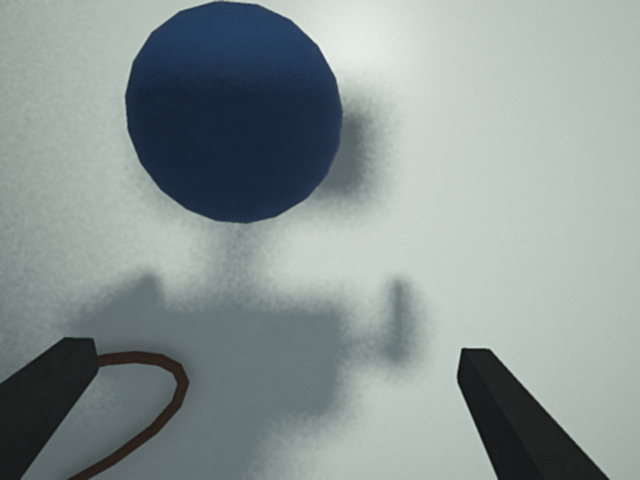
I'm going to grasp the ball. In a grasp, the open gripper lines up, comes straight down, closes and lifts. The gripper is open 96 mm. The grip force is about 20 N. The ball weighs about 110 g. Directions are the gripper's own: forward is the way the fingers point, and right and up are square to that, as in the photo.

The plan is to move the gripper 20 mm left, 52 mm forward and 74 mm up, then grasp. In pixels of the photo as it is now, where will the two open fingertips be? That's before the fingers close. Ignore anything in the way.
(83, 60) and (380, 68)

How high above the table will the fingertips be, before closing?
38 mm

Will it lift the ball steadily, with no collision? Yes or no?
Yes

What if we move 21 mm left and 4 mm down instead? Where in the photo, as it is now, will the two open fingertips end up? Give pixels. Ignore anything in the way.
(22, 362) and (380, 371)

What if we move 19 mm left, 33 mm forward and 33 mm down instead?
(106, 372) and (366, 379)

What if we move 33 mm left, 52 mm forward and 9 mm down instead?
(87, 287) and (330, 294)

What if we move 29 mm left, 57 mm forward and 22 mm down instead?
(108, 312) and (339, 318)
